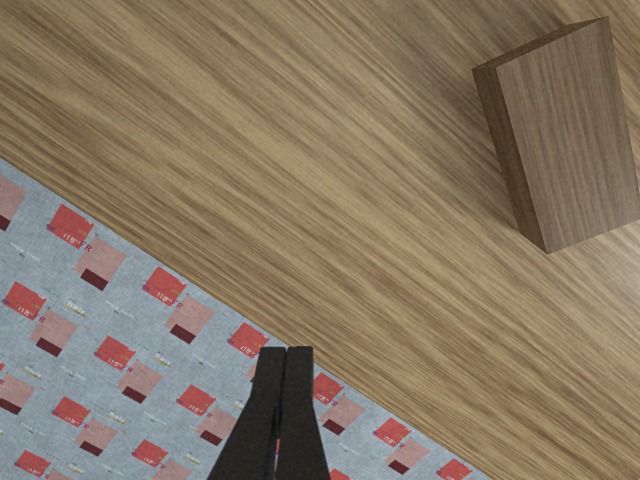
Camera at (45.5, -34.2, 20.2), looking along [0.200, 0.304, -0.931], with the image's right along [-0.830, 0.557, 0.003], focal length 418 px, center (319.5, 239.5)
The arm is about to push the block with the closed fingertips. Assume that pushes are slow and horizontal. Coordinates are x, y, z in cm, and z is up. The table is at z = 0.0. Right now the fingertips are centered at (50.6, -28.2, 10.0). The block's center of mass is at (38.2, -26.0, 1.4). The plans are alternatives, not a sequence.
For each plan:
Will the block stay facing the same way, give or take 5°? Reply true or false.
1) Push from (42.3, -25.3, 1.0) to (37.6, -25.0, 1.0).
false
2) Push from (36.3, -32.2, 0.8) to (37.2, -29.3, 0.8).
true
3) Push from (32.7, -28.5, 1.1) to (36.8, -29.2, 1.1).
false
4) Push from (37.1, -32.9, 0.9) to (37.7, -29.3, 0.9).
true
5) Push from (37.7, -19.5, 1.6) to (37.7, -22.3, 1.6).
true
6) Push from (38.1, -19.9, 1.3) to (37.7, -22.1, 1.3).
true
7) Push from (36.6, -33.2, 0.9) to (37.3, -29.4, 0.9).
true
